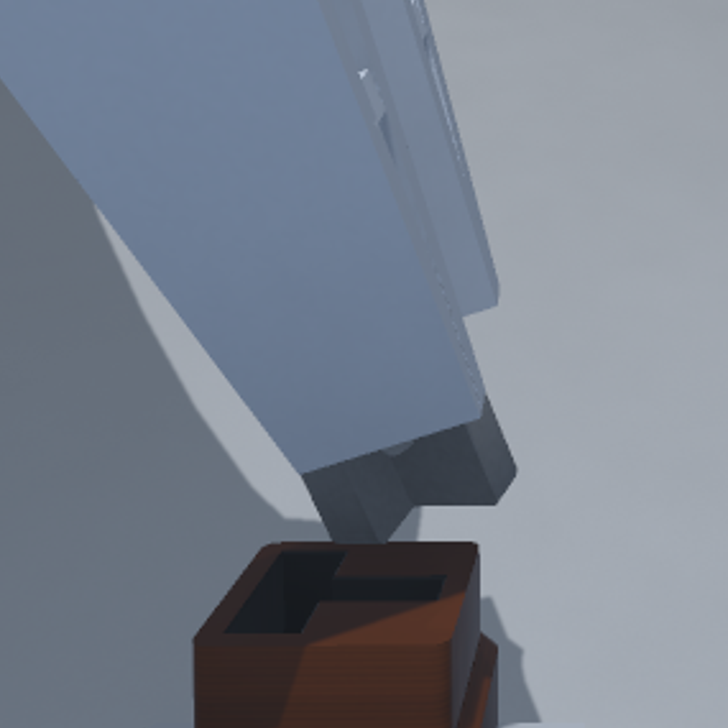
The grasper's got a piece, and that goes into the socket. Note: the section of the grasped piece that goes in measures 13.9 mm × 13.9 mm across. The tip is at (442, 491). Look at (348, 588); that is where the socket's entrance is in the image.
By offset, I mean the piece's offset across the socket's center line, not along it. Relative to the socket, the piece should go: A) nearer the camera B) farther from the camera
A
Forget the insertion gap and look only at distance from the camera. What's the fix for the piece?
Move it toward the camera.
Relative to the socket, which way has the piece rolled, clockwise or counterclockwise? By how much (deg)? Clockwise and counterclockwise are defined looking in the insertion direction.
Clockwise, 25°
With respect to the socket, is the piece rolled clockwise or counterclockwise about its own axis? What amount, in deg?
Clockwise, 25°
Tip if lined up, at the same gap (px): (348, 542)
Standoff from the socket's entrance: 3.7 mm
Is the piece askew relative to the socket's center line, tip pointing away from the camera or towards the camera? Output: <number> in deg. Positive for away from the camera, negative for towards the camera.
11
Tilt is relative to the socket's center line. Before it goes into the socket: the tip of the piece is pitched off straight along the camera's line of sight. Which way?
Away from the lens
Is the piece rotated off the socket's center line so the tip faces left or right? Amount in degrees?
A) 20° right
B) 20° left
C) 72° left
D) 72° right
A
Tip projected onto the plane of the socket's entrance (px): (443, 532)
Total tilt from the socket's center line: 23°
